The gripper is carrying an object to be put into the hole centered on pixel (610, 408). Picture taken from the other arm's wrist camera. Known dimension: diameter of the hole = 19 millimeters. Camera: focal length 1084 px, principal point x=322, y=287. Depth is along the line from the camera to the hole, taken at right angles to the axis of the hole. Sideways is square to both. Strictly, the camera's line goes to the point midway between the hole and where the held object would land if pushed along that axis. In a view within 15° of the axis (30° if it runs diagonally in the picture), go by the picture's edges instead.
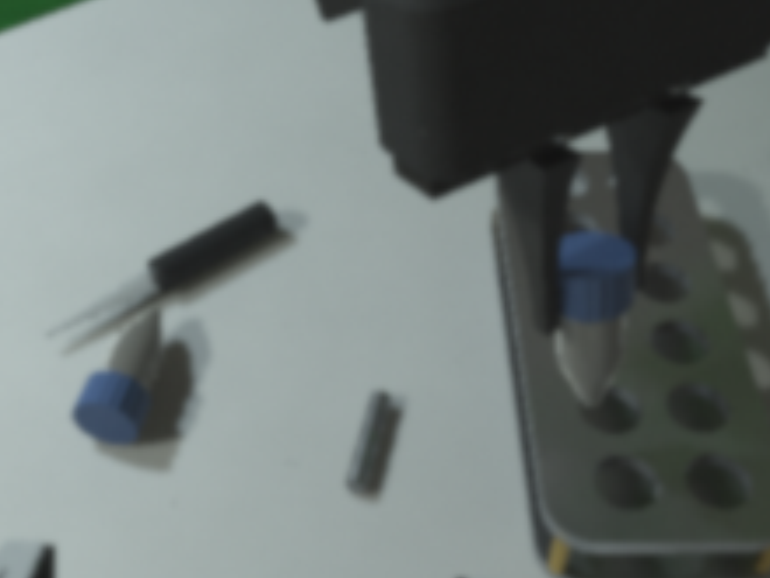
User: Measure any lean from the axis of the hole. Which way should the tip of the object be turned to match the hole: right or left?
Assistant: Left

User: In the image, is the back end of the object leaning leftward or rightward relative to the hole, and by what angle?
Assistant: Leftward, 9°

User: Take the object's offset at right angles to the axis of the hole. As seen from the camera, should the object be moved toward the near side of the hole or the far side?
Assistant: far

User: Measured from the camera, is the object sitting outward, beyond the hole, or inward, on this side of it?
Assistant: Inward

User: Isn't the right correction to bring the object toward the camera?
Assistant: No

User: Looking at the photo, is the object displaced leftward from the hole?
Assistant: Yes

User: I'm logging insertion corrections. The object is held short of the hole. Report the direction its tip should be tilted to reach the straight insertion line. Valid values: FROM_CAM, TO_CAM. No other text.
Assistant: FROM_CAM

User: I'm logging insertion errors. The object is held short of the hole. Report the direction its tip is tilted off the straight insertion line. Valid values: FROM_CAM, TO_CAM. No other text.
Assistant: TO_CAM
